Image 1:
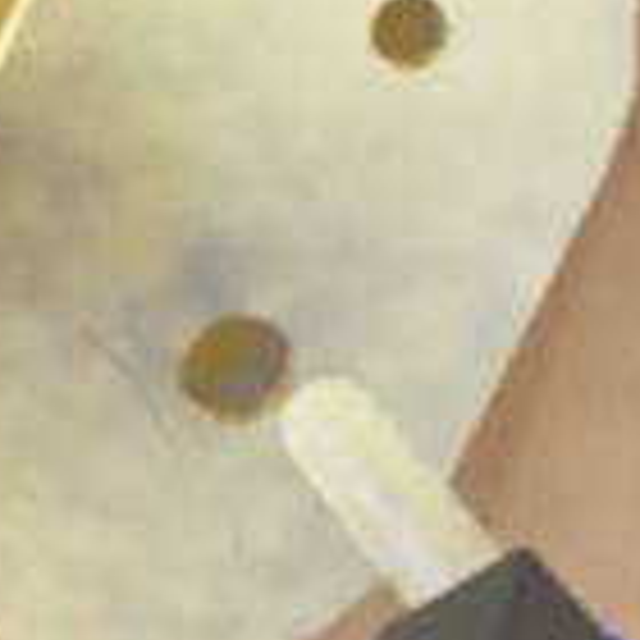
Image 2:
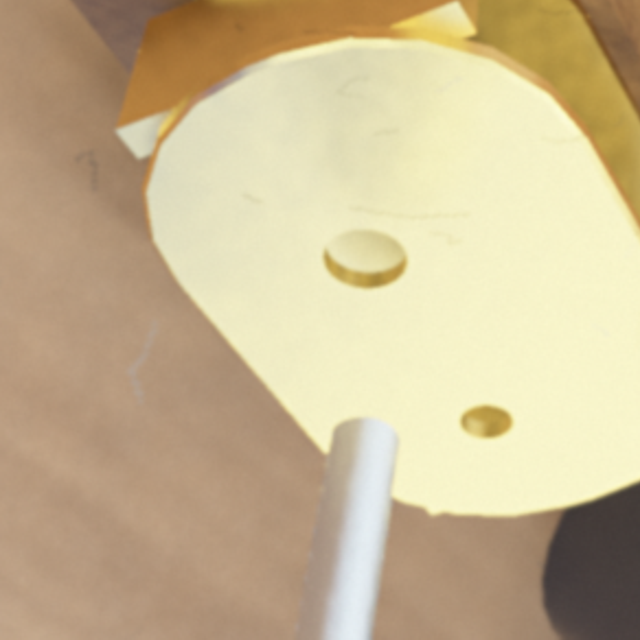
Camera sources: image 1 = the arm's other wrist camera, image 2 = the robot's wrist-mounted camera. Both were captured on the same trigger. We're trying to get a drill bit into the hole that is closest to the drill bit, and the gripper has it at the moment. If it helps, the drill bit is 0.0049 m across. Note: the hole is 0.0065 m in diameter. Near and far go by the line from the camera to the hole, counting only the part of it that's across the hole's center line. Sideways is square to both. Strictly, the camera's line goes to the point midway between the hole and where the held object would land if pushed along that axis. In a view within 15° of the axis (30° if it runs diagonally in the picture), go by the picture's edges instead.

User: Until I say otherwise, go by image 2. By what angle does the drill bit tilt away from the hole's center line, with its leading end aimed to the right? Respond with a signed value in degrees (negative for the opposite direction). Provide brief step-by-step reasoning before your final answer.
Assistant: Leading end at [366, 432]
10 mm back along its center line: [346, 556]
If it were straight, that would be at [355, 552]
The difference has a component of 8.9 px to the left
At about 15.19 px/mm, that's 8.9 / 15.19 = 0.6 mm
Its rear end leans asin(0.6 / 10) = 3° that way, so its leading end points to the right
Answer: +3

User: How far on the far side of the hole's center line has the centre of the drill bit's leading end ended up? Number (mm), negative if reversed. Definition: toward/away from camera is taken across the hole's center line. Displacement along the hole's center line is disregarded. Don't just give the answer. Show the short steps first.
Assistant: Image 2: leading end at [366, 432], hole at [365, 259]
Image 1: leading end at [325, 419], hole at [238, 370]
Let g be the gap along the axis, d the offset away from image 2's camera, and s the offset to the right in image 2
s ≈ 1.3 mm
In image 2 it looks 12.1 mm out along the axis: 0.71 g + 0.7 d - 0.01 s = 12.1
In image 1 it looks 2.5 mm across the axis (right is positive): 1.0 d - 0.06 s = 2.5
Solving: g = 14.5 mm, d = 2.6 mm
Answer: +2.6

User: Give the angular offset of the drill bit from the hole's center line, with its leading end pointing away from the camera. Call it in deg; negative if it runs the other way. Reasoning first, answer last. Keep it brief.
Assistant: If it were straight, the drill bit would be seen about 51° from end-on
It's seen about 54° from end-on
Its rear end leans 54 - 51 = 3° further from the camera, so its leading end points nearer to the camera
Answer: -3
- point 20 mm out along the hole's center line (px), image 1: [319, 506]
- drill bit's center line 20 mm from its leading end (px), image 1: [453, 576]
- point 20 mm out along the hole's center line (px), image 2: [343, 471]
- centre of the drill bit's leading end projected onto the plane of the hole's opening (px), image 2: [380, 284]
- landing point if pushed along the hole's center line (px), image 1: [266, 326]
